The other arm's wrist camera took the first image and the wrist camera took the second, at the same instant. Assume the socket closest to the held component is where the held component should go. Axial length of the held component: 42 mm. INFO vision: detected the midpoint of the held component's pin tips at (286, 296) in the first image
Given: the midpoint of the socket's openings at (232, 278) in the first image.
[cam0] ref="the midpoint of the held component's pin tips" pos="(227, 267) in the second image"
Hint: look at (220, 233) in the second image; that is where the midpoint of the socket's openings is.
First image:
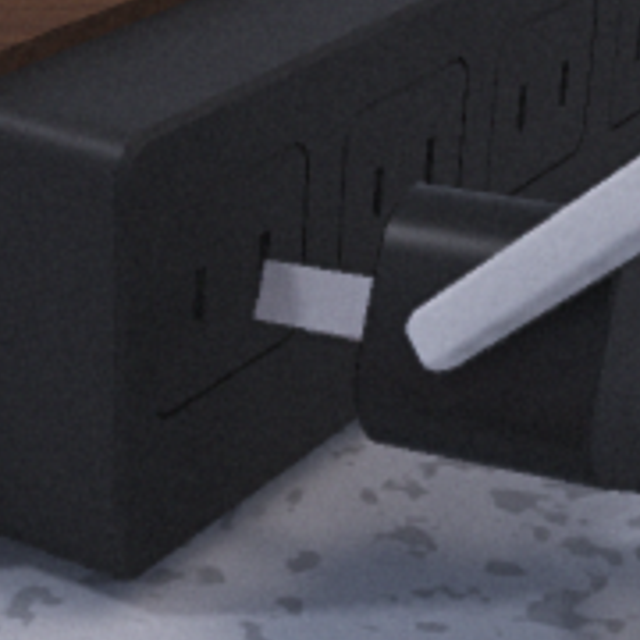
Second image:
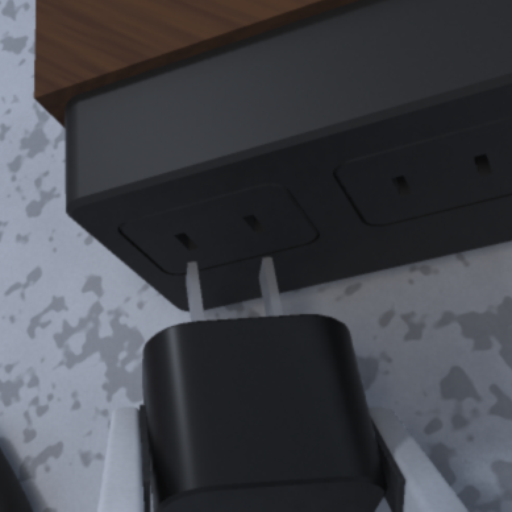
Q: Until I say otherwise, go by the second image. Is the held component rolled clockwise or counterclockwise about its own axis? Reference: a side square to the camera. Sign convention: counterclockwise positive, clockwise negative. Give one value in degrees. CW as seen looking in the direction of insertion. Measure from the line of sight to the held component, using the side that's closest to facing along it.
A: -9.6
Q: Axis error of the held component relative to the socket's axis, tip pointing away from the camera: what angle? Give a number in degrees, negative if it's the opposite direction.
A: 5.5
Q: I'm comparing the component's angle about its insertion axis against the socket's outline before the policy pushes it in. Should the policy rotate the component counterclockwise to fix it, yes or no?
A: Yes.
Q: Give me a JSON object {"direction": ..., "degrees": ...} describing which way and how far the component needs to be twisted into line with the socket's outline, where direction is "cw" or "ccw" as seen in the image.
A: {"direction": "ccw", "degrees": 26.9}
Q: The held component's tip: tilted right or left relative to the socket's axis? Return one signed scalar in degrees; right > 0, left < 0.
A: -2.8
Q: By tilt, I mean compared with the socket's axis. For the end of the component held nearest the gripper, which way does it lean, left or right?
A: right
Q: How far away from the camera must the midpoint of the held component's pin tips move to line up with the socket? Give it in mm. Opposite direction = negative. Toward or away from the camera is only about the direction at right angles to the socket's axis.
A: -0.3
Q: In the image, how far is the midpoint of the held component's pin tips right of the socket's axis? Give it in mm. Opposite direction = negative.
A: 0.7
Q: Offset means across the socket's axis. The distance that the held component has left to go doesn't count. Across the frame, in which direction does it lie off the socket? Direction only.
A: right
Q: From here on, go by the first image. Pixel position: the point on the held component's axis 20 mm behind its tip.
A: (455, 326)
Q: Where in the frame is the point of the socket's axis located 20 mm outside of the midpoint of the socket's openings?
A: (391, 325)
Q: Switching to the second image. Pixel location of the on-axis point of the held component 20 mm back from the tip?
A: (245, 376)
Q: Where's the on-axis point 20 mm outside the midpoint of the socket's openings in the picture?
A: (231, 342)
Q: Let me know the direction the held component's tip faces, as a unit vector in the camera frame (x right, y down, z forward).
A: [-0.07, -0.78, 0.62]
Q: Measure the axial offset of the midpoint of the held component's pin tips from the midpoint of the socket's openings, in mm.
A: 6.6 mm
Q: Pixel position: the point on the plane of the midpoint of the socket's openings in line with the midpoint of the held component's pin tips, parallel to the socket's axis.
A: (224, 233)
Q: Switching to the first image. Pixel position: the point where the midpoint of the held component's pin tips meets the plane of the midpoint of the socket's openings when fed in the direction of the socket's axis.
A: (235, 281)
